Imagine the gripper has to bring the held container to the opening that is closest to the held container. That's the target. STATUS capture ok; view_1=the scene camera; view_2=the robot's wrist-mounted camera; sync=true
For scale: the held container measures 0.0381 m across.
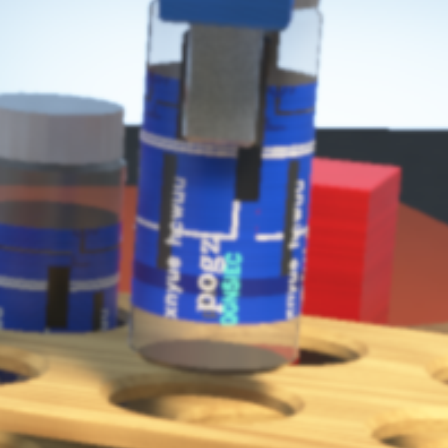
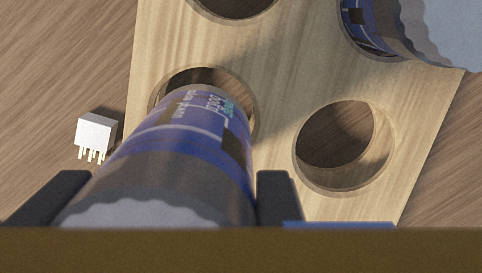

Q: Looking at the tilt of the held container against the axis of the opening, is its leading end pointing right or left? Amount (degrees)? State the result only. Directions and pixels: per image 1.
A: 0 degrees
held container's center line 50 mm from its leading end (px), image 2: x=178, y=199
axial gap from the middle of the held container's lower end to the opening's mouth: 9 mm
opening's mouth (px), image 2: x=203, y=120
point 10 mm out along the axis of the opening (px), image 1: x=204, y=354
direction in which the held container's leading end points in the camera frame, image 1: [-0.06, 0.97, 0.24]
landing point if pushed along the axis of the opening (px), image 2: x=203, y=123
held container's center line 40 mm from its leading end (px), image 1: x=224, y=181
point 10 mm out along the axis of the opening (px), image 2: x=200, y=127
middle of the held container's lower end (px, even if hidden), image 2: x=200, y=131
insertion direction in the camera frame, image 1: [-0.06, 0.97, 0.24]
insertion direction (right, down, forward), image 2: [0.00, -0.34, 0.94]
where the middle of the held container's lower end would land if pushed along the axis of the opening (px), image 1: x=209, y=398
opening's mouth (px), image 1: x=201, y=397
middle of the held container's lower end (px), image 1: x=212, y=357
